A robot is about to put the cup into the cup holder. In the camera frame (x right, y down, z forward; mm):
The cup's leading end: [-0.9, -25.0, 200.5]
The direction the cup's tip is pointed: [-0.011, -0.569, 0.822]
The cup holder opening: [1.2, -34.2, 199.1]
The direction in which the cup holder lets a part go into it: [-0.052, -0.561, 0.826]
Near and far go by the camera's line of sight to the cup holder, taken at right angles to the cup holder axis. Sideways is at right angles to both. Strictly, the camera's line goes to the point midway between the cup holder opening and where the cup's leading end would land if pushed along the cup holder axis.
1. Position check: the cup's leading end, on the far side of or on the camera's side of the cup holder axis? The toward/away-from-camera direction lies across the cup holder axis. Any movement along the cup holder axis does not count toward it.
Far side
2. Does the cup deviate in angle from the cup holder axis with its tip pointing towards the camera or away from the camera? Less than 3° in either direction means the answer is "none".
none
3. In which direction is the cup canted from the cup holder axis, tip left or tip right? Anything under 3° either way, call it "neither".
neither
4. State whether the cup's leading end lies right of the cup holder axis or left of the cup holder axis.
Left
